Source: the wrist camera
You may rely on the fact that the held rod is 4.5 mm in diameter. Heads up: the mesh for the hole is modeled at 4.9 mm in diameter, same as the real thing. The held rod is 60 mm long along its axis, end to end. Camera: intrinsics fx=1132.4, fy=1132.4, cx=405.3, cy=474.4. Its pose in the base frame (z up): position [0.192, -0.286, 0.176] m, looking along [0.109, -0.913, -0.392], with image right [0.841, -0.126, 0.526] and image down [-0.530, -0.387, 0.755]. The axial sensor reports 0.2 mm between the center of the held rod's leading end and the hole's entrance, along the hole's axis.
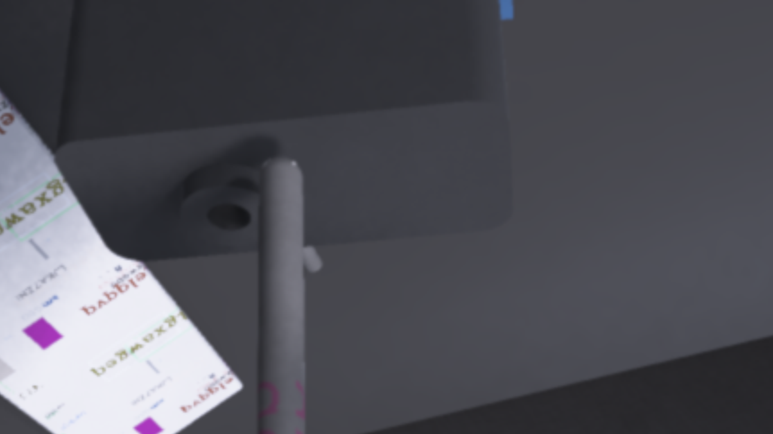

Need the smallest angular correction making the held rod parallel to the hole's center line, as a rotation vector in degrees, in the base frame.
[-1, -1, -1]
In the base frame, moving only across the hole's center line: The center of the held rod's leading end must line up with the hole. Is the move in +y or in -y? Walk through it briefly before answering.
Move right ≈ -5.3 mm, along [0.83, -0.27, 0.49]
Move away from the camera ≈ 10.3 mm, along [-0.23, -0.96, -0.13]
y: -5.3 × -0.27 + 10.3 × -0.96 = -8.5 mm
So: -y
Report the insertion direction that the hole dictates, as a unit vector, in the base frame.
[0.51, -0.01, -0.86]
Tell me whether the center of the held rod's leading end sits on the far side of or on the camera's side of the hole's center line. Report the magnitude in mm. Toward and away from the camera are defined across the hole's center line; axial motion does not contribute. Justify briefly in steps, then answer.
Tip at (280, 161), hole at (229, 217)
Gap along the axis ≈ 0.2 mm
Pushed straight in, it lands at (280, 160)
Its miss has a component of 60.0 px towards the camera
Scale that way ≈ 5.8 px/mm
Offset = 60.0 / 5.8 = 10.3 mm
So: Camera's side, 10.3 mm
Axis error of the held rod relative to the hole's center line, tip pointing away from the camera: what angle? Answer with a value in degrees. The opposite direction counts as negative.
-1
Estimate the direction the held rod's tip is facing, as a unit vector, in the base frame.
[0.49, 0.02, -0.87]
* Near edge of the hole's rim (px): (229, 203)
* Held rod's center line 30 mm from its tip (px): (281, 423)
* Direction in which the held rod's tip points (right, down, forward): [-0.04, -0.93, 0.37]
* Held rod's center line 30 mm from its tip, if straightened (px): (275, 420)
